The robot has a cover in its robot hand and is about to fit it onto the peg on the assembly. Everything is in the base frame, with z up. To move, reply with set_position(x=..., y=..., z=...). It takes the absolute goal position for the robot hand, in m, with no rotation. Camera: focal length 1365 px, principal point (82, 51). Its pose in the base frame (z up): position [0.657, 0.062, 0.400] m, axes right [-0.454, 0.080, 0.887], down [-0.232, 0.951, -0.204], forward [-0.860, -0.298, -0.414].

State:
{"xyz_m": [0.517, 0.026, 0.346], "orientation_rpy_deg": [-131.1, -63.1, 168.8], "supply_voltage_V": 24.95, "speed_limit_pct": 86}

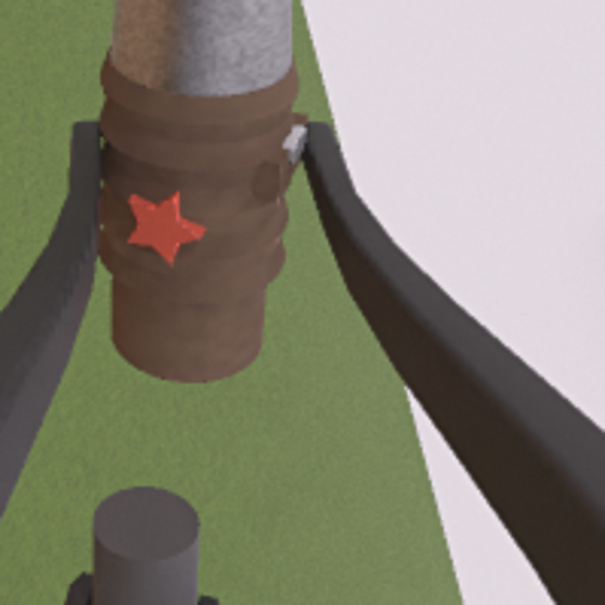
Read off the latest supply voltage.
24.95 V
